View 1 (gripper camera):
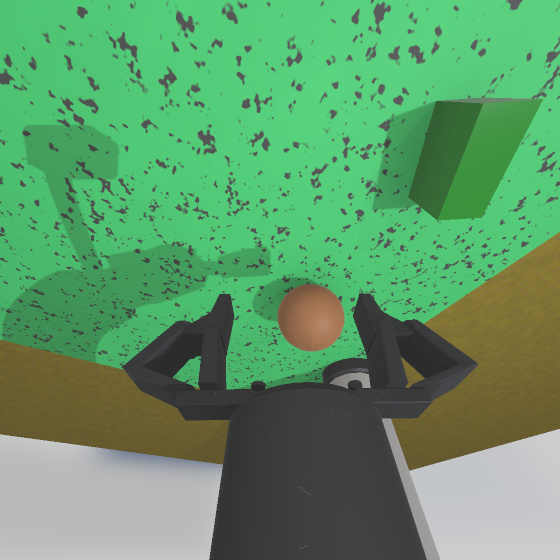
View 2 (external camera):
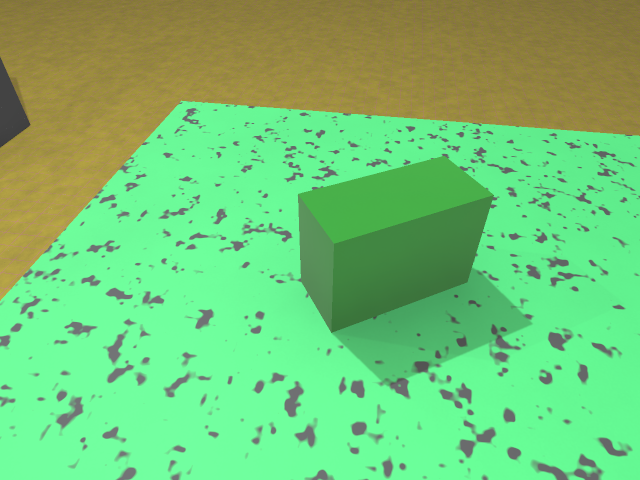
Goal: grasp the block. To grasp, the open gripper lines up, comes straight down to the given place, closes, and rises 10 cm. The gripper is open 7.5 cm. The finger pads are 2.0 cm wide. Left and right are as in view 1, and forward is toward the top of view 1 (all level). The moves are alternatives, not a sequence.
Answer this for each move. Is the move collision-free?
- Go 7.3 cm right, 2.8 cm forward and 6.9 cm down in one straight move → No.
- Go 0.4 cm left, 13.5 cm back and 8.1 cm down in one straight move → No.
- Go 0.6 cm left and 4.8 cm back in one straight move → Yes.
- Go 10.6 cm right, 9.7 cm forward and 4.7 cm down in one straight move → Yes.
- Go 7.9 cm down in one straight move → Yes.
